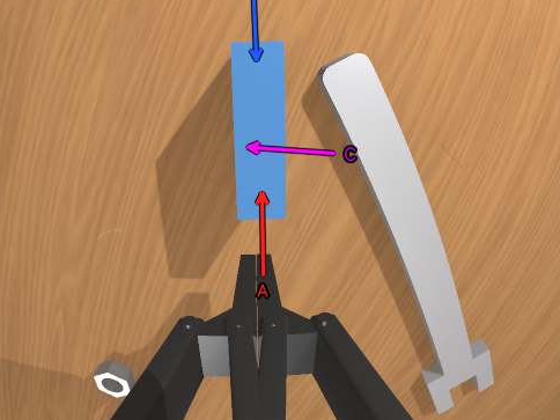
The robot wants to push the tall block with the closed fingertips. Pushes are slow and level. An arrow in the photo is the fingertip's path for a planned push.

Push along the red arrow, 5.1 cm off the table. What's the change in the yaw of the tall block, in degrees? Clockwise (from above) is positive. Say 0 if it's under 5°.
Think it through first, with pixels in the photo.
The push goes from (263, 274) to (262, 193).
In the photo, it goes mostly up.
The center of mass is at (257, 119). Projected to the push's height, it's at (259, 129).
The push's line passes through the center of mass.
Pushing up, through the center of mass, slides it with almost no turn.
Answer: 0
